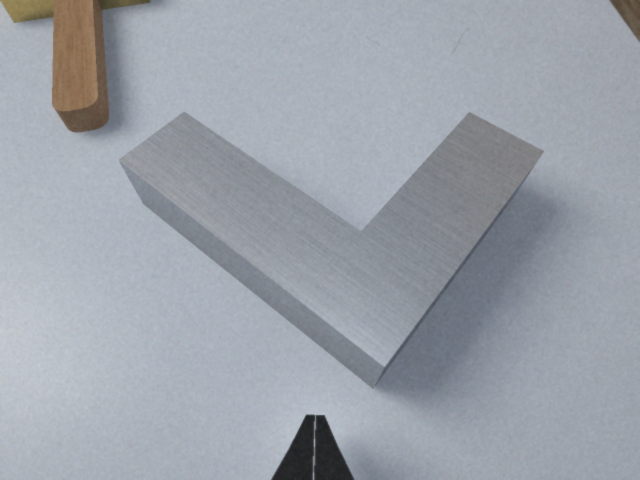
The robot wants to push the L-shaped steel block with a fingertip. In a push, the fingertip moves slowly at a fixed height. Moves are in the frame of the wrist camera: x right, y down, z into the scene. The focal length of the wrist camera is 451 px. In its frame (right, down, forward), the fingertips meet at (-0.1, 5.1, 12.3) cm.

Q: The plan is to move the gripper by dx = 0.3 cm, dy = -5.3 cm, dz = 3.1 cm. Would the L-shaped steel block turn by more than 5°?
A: No.
